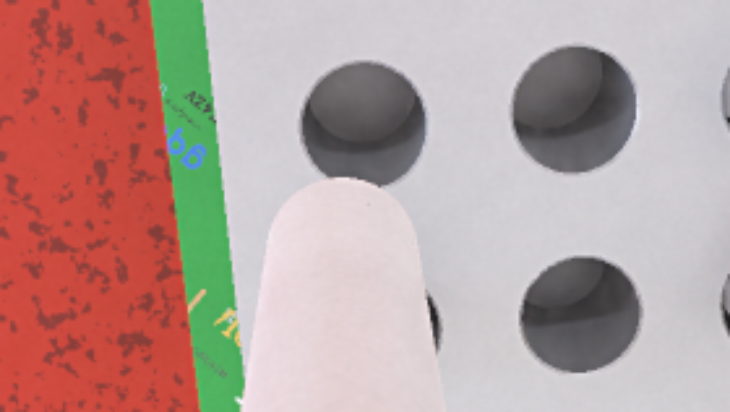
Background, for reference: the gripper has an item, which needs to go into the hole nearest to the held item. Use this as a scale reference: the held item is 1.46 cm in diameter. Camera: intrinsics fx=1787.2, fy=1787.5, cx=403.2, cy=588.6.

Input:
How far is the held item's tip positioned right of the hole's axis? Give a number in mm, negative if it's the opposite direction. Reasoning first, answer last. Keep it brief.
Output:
Tip at (342, 251), hole at (364, 127)
Gap along the axis ≈ 85.9 mm
Pushed straight in, it lands at (341, 105)
Its miss has a component of 22.7 px left
Scale that way ≈ 7.09 px/mm
Offset = 22.7 / 7.09 = 3.2 mm
Answer: -3.2
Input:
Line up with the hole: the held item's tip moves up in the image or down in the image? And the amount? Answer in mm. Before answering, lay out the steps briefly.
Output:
Tip at (342, 251), hole at (364, 127)
Gap along the axis ≈ 85.9 mm
Pushed straight in, it lands at (341, 105)
Its miss has a component of 22.4 px up in the image
Scale that way ≈ 7.23 px/mm
Offset = 22.4 / 7.23 = 3.1 mm
Answer: 3.1 mm down
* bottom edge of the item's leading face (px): (343, 317)
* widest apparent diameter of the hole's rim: 126 px
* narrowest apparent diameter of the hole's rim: 123 px
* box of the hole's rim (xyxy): [302, 63, 426, 189]
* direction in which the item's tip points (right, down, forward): [-0.03, -0.41, 0.91]
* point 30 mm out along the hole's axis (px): (367, 169)
